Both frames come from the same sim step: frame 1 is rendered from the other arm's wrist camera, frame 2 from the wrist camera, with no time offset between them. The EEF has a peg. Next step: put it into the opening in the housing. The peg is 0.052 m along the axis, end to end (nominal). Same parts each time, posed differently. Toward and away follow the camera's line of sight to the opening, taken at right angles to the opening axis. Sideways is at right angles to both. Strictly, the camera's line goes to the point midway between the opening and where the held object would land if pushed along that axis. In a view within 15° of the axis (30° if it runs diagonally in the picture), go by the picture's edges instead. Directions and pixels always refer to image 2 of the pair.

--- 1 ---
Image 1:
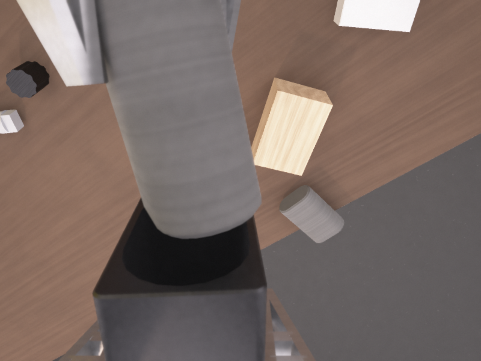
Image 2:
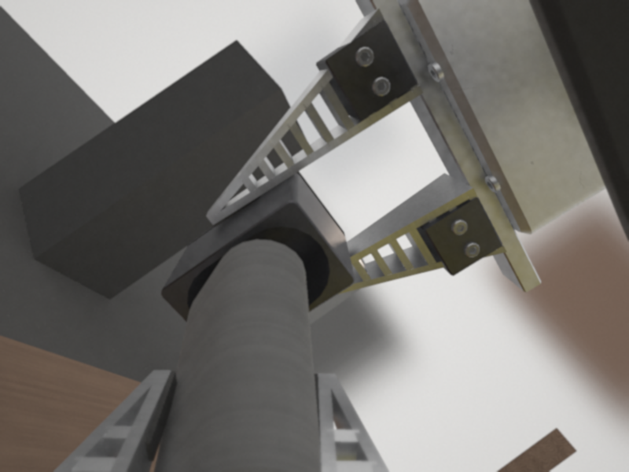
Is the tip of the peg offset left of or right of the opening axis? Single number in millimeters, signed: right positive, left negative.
-2.4
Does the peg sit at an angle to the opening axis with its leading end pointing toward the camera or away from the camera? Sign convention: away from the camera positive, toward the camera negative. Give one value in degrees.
-11
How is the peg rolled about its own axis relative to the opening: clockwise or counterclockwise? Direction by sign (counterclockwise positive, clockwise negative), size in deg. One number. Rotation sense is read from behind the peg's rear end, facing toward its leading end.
22
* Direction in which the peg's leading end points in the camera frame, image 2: [-0.07, -0.56, 0.83]

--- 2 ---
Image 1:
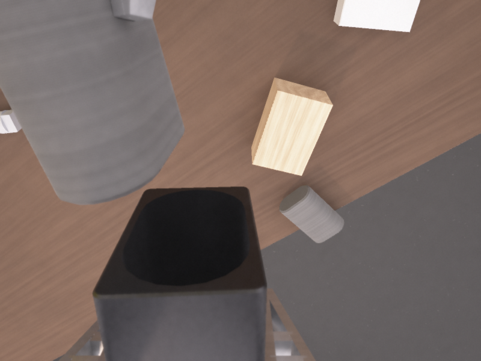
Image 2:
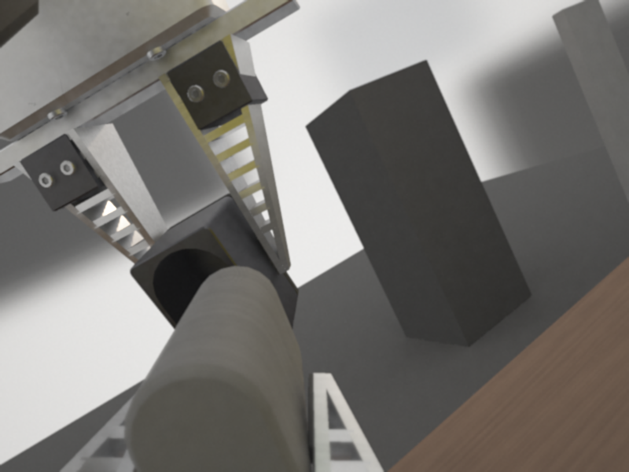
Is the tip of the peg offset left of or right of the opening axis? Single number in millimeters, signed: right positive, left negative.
11.2
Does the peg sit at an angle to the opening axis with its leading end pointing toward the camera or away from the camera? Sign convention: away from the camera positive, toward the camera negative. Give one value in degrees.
13
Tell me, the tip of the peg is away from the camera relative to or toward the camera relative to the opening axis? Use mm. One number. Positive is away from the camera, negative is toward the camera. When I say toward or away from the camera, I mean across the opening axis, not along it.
-6.4
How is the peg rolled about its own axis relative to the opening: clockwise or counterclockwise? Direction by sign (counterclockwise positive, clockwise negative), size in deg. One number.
-10
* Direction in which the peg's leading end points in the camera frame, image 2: [-0.07, -0.18, 0.98]
